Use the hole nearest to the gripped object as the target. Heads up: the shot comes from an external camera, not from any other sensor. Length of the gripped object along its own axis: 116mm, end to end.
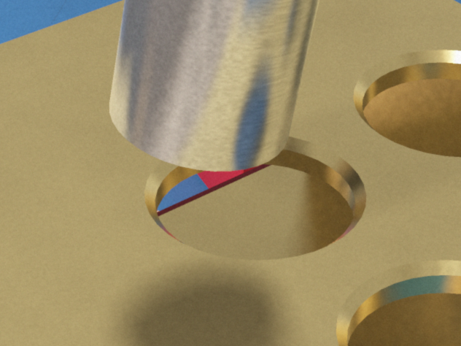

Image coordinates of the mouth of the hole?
[256, 193]
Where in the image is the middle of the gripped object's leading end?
[199, 118]
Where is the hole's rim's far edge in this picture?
[255, 138]
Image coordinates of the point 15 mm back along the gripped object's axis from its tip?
[215, 36]
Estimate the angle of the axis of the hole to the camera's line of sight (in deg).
55°
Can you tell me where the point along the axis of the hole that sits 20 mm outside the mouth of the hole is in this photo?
[258, 91]
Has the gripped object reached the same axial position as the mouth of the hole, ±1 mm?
No
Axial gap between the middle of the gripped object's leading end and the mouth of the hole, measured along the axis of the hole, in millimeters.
20 mm
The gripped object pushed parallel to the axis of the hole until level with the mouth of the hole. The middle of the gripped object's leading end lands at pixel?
[200, 223]
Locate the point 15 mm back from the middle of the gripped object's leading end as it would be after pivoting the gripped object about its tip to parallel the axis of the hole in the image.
[199, 34]
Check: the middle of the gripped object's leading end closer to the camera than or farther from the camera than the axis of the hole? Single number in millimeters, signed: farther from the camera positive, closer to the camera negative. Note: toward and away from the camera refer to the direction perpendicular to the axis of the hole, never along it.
-9
